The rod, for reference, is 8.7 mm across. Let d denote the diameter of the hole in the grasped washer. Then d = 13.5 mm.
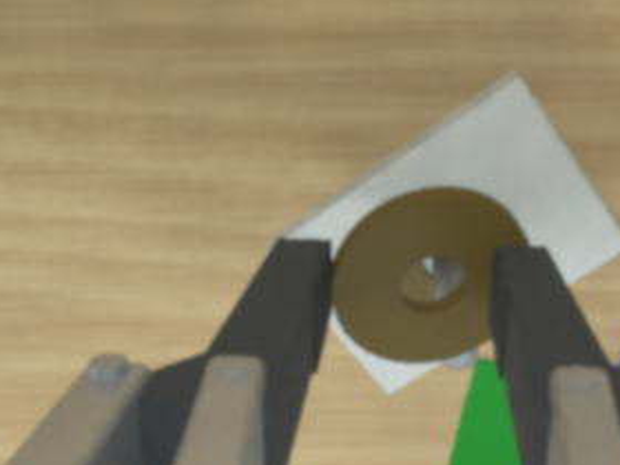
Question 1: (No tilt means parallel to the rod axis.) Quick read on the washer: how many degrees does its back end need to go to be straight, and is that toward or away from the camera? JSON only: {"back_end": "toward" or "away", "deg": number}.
{"back_end": "toward", "deg": 12.0}
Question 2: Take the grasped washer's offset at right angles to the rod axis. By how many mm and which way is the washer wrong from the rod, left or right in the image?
4.3 mm left
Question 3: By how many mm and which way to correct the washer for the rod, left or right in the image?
4.3 mm right
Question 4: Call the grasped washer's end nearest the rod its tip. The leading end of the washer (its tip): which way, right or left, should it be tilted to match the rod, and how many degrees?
Right, 11.2°
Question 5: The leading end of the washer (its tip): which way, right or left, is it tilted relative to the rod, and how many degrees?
Left, 11.2°
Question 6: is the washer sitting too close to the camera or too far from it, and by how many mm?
too close to the camera, 23.2 mm
